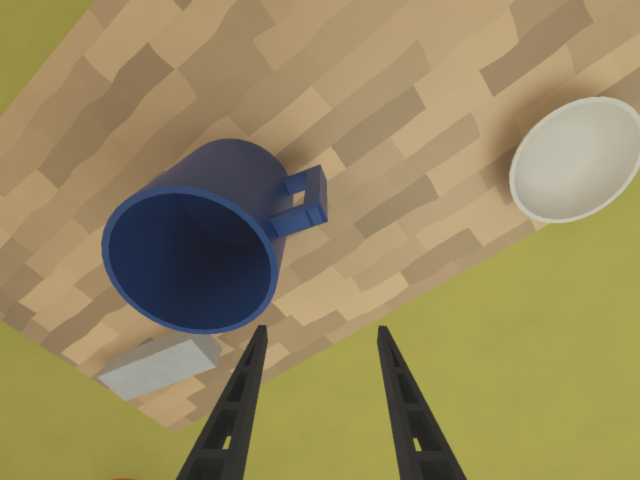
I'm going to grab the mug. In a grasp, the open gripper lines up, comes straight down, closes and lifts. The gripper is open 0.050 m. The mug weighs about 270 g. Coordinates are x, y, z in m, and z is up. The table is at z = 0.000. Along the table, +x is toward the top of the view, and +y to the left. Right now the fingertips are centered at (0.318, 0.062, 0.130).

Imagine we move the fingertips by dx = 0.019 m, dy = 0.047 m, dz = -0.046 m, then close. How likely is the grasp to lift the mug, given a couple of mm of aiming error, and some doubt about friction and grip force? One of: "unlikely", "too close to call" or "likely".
too close to call

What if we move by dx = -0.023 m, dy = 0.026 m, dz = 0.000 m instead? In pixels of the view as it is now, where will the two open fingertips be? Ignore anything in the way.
(218, 369) and (320, 370)

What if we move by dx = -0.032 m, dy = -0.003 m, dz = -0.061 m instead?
(288, 304) and (365, 305)

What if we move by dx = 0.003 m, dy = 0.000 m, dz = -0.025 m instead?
(273, 293) and (371, 294)

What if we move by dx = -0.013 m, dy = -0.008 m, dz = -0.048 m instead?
(293, 293) and (377, 293)

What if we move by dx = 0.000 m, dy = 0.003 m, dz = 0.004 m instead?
(259, 340) and (372, 340)

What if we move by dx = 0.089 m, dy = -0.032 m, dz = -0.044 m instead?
(339, 112) and (452, 112)

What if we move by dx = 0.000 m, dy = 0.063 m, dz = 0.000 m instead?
(130, 332) and (239, 333)

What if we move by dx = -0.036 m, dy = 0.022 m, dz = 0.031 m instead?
(210, 450) and (328, 451)
